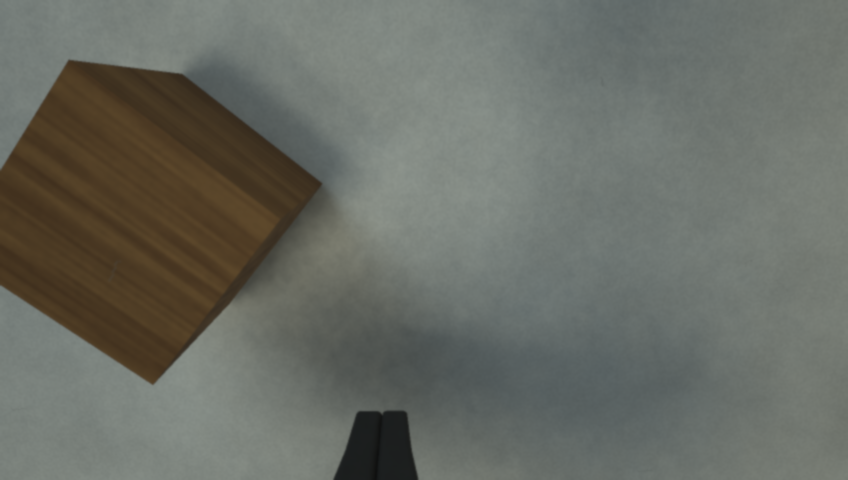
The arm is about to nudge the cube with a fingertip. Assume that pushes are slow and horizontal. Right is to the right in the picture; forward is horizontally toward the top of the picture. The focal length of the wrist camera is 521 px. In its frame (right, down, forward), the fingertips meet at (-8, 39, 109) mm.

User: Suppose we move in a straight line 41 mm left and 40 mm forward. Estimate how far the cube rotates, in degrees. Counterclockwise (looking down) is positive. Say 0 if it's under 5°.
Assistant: 0
